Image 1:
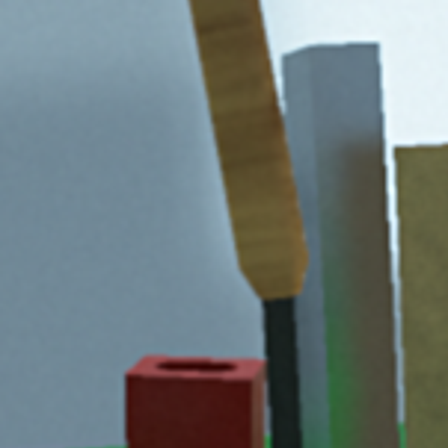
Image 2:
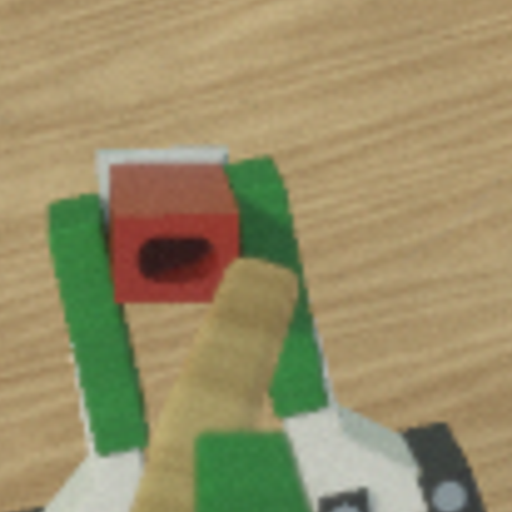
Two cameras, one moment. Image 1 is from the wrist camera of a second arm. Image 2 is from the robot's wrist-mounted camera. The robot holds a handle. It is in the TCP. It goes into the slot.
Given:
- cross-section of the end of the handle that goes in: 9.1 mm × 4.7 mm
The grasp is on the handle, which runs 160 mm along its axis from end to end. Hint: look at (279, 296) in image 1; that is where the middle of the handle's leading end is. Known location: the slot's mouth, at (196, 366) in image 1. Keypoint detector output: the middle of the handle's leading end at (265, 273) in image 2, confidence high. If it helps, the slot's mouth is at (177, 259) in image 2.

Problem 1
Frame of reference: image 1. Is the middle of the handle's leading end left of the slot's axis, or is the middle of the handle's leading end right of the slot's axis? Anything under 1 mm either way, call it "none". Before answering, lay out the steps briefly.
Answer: Leading end at (279, 296), slot at (196, 366)
Gap along the axis ≈ 9.3 mm
Pushed straight in, it lands at (279, 369)
Its miss has a component of 82.6 px right
Scale that way ≈ 8.01 px/mm
Offset = 82.6 / 8.01 = 10.3 mm
Final answer: right
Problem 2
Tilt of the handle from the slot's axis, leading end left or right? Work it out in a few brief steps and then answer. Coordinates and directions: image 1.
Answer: Leading end at (279, 296)
30 mm back along its center line: (234, 56)
If it were straight, that would be at (279, 52)
The difference has a component of 44.4 px left
At about 8.26 px/mm, that's 44.4 / 8.26 = 5.4 mm
Its back end leans asin(5.4 / 30) = 10° that way, so its leading end points right
Final answer: right
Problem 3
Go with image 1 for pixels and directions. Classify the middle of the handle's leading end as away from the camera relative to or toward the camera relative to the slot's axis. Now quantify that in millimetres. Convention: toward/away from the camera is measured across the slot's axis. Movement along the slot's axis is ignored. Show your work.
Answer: Image 1: leading end at (279, 296), slot at (196, 366)
Image 2: leading end at (265, 273), slot at (177, 259)
Let g be the gap along the axis, d the offset away from image 1's camera, and s the offset to the right in image 1
s ≈ 10.3 mm
In image 1 it looks 8.6 mm out along the axis: 0.98 g + 0.22 d - 0.01 s = 8.6
In image 2 it looks 4.1 mm out along the axis: 0.24 g - 0.97 d + 0.04 s = 4.1
Solving: g = 9.2 mm, d = -1.5 mm
Final answer: toward, 1.5 mm
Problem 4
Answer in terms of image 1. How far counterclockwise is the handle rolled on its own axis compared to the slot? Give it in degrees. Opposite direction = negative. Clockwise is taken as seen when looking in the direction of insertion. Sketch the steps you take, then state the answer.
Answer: Across its leading end, its midline runs from (259, 298) to (299, 293)
Matched to the slot, that would run from (258, 299) to (301, 292)
So it's rolled about 15° clockwise
Final answer: -15
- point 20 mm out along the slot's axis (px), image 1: (195, 208)
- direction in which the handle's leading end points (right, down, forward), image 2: [0.18, -0.17, 0.97]
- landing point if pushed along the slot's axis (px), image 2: (259, 256)
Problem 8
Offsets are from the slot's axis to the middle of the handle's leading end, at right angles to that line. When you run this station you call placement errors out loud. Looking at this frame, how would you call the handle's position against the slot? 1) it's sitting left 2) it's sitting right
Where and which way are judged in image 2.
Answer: 2
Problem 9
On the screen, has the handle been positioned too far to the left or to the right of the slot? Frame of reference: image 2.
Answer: It has been positioned too far to the right.
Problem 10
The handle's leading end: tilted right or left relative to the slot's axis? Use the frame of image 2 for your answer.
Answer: right
